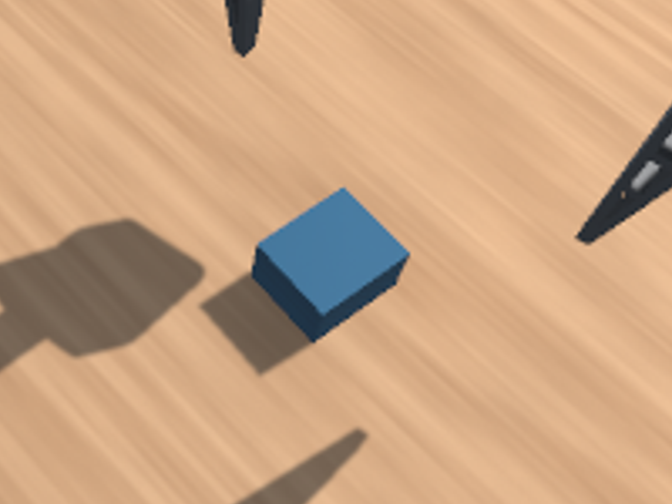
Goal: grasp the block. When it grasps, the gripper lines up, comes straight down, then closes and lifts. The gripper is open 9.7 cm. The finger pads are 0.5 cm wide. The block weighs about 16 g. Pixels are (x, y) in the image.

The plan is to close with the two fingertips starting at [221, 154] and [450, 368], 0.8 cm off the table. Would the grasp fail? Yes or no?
No
